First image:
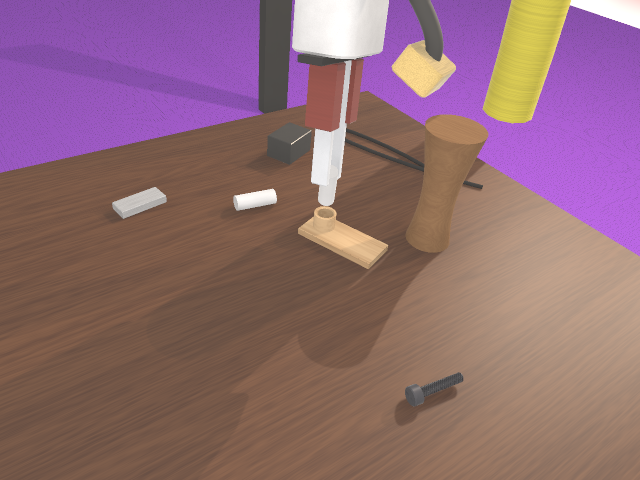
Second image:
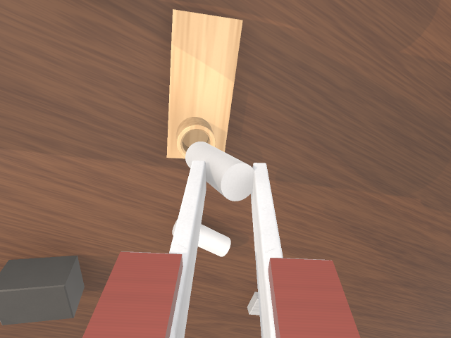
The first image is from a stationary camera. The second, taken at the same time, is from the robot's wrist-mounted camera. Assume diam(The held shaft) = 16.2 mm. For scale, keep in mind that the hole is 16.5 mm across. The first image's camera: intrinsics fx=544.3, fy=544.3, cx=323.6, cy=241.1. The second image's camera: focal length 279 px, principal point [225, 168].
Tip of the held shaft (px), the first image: [326, 199]
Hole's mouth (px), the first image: [325, 212]
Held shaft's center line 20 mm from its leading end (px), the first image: [327, 186]
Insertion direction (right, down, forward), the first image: [-0.09, 0.78, 0.62]
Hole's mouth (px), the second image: [196, 144]
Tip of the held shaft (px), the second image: [199, 156]
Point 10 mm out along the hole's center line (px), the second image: [197, 150]
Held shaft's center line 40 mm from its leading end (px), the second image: [234, 179]
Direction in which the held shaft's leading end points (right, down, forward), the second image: [-0.44, -0.28, 0.85]
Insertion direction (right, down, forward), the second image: [-0.16, -0.45, 0.88]
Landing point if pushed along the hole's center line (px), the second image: [197, 144]
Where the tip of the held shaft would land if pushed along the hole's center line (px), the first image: [324, 212]
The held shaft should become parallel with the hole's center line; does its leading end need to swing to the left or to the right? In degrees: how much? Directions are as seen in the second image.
Right, 18 degrees
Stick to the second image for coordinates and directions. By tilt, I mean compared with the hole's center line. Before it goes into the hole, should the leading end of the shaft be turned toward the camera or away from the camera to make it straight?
toward
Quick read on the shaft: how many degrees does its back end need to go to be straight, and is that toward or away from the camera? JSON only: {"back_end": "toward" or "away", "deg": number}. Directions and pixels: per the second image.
{"back_end": "away", "deg": 6}
